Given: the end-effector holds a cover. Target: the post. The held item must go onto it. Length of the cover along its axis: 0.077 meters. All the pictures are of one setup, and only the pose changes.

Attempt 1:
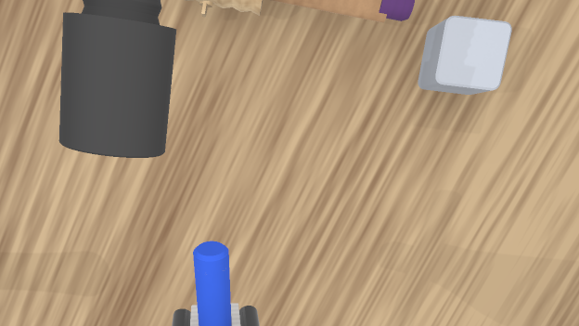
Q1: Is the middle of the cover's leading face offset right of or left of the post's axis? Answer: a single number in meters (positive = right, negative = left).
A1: -0.0163
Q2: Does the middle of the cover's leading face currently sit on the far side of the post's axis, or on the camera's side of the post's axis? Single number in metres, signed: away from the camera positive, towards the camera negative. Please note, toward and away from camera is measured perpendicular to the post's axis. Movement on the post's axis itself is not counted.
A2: -0.0048
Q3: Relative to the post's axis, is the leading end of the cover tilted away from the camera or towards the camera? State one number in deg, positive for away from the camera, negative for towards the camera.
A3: -12

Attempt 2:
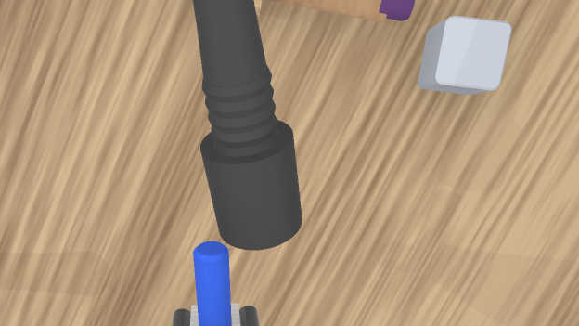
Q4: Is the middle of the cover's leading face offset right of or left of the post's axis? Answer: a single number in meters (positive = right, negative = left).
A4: 0.0106
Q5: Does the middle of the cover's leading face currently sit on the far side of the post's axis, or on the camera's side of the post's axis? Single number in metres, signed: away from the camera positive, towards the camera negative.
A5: 0.0054
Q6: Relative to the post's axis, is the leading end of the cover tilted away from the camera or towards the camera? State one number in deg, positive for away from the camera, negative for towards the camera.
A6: 7

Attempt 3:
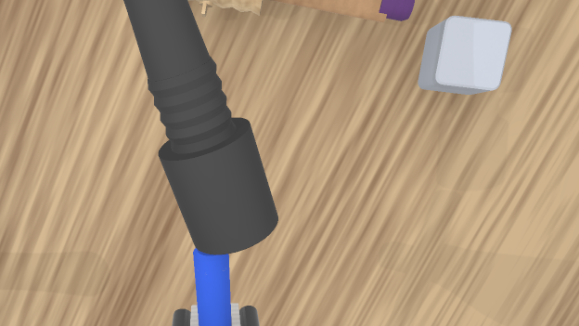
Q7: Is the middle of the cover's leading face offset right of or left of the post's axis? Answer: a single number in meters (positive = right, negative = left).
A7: 0.0053
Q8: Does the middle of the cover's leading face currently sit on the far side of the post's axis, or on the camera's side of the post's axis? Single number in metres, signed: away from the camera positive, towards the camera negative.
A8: -0.0006
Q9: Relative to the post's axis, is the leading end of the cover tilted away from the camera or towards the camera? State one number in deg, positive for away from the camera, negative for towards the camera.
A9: -2
